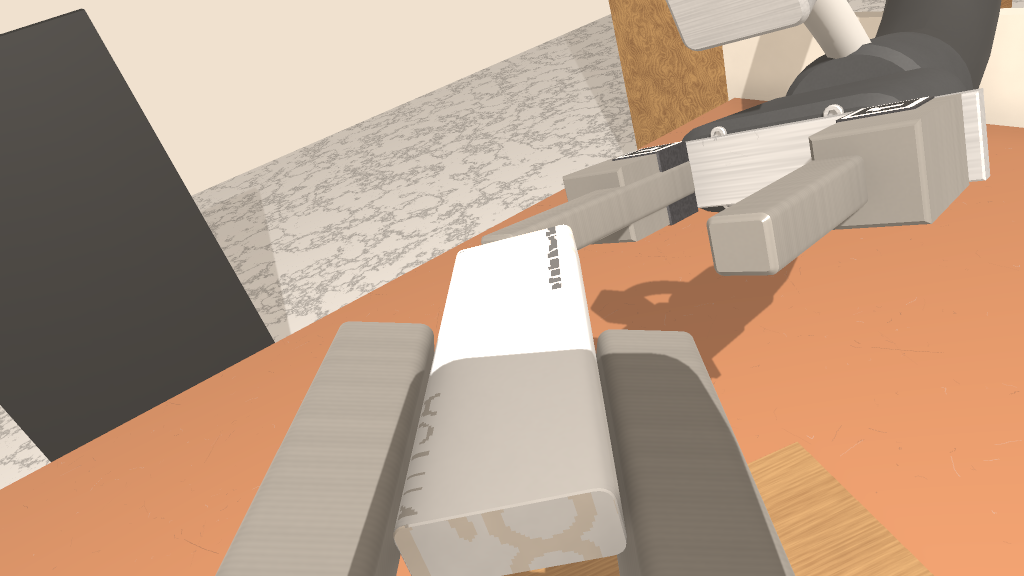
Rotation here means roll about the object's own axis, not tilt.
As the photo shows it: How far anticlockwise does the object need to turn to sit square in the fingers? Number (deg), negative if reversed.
-17

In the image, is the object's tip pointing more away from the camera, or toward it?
away
